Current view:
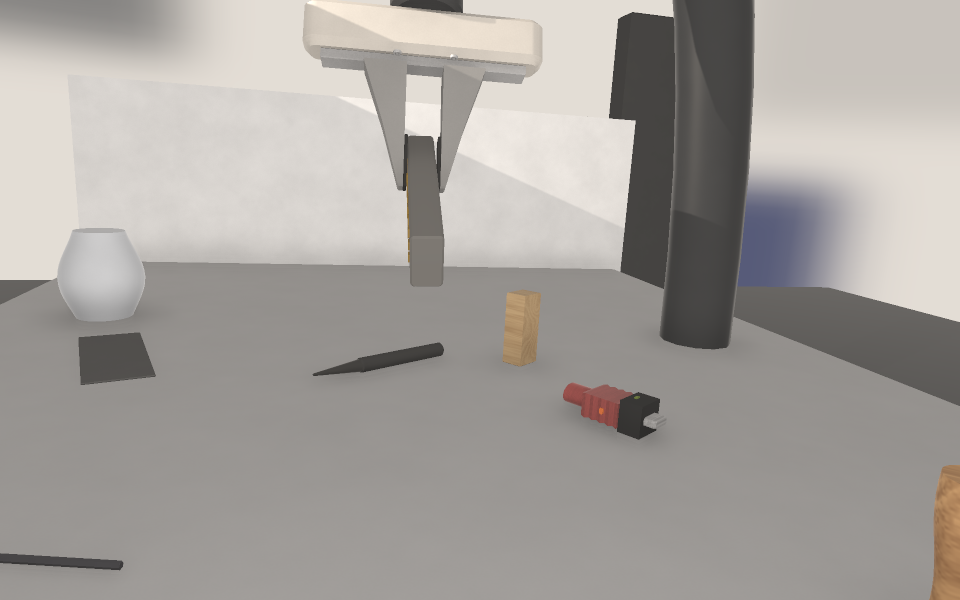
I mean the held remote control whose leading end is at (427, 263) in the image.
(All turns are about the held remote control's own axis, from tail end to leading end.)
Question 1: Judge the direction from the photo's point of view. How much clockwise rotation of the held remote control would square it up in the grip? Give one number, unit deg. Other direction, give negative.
3
